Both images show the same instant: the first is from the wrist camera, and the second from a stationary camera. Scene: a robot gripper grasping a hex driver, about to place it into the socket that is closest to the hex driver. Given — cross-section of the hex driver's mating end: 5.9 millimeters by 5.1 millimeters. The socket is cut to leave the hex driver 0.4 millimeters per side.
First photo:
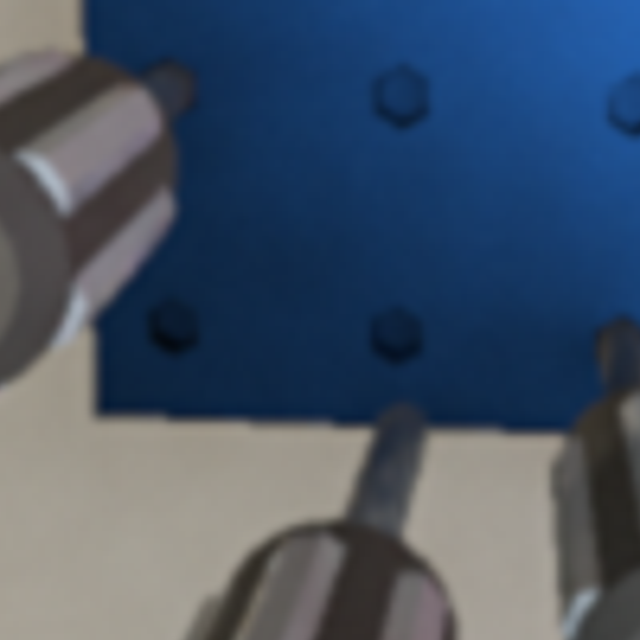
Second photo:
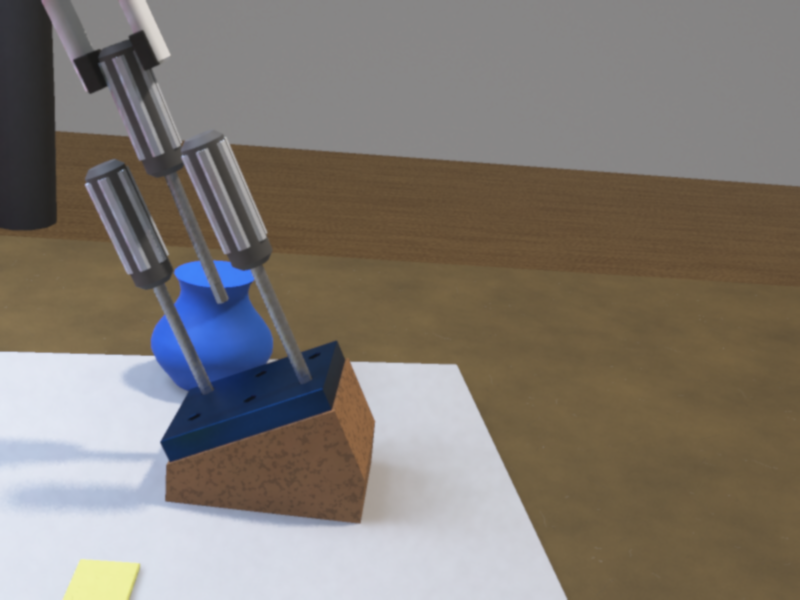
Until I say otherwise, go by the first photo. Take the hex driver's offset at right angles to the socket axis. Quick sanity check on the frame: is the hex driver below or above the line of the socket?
Below

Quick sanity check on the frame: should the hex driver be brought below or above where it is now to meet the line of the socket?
Above

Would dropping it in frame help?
No

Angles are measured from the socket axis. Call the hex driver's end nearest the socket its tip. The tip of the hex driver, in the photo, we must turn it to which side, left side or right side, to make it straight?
left

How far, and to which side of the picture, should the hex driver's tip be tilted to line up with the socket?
2° to the left

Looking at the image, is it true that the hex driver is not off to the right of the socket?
No

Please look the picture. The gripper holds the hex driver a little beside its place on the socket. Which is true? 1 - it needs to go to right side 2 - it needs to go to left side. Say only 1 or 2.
2

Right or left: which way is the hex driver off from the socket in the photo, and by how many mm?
Right, 2.5 mm
